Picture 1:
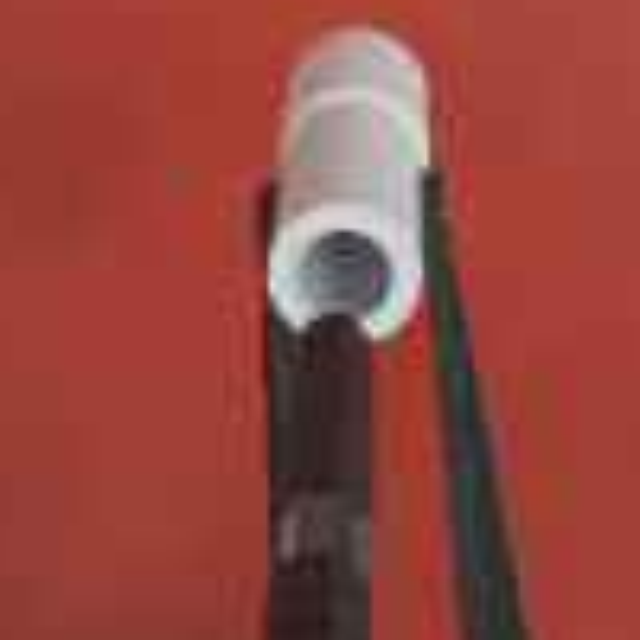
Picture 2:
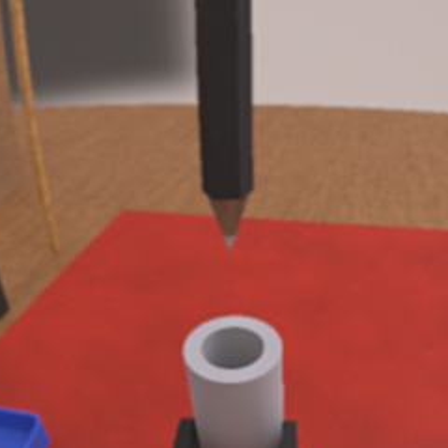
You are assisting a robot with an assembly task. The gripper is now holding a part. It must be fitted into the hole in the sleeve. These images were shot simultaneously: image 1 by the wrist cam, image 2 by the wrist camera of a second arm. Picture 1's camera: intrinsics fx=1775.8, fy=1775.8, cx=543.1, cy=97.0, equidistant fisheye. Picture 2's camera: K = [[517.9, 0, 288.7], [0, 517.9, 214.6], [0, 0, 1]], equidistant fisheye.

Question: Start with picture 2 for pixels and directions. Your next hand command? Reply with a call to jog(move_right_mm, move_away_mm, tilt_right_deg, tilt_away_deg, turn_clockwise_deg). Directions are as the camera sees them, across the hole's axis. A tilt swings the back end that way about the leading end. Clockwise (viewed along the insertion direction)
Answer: jog(-1.0, -5.0, -1, -2, 0)
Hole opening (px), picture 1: (344, 276)
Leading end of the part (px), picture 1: (336, 308)
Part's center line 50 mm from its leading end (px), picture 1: (323, 522)
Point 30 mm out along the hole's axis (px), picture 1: (336, 384)
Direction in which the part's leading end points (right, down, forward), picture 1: [-0.08, -0.28, 0.96]
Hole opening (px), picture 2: (232, 347)
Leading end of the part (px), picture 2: (230, 246)
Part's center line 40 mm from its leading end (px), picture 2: (223, 25)
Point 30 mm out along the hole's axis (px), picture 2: (222, 214)
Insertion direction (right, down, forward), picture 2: [0.00, 0.88, 0.47]
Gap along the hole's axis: 20.6 mm
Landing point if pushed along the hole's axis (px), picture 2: (236, 330)
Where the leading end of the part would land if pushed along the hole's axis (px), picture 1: (342, 239)
